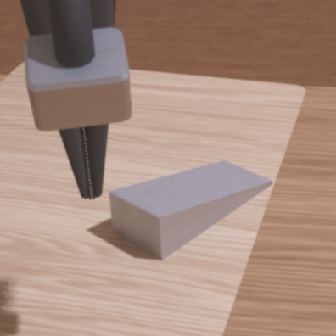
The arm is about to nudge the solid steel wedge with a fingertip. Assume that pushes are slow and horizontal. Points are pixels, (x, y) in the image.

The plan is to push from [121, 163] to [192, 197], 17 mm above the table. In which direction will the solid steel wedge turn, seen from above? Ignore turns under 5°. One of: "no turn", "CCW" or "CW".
CW
